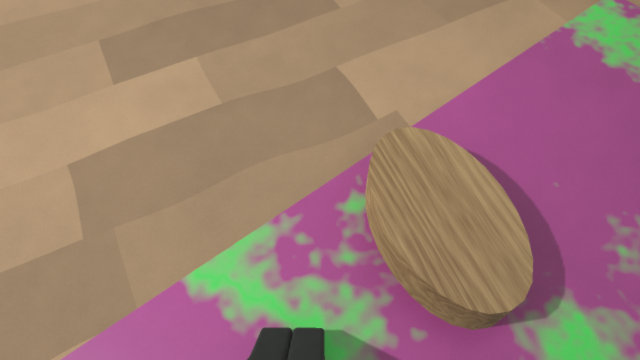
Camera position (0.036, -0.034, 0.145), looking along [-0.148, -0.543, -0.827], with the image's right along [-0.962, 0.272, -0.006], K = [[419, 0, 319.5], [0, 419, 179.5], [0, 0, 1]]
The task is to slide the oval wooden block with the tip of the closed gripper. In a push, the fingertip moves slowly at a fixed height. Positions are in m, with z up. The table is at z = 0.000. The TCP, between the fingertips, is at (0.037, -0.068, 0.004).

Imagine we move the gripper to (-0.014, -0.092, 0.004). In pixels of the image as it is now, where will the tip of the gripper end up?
(411, 238)

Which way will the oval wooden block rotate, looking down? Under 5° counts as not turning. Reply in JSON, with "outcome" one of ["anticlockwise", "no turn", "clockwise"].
{"outcome": "no turn"}
